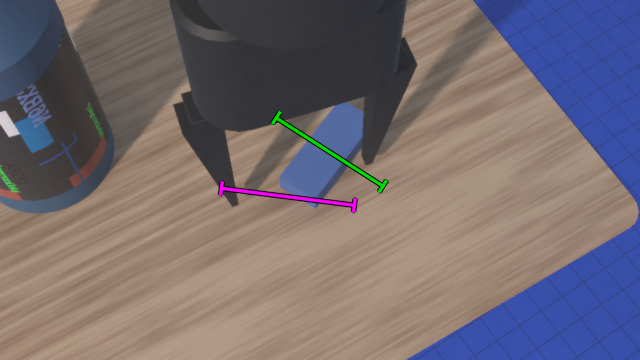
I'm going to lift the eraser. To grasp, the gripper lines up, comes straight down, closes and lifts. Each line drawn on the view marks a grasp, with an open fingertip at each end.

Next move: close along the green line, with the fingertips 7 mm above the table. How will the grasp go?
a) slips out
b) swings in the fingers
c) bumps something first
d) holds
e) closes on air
d
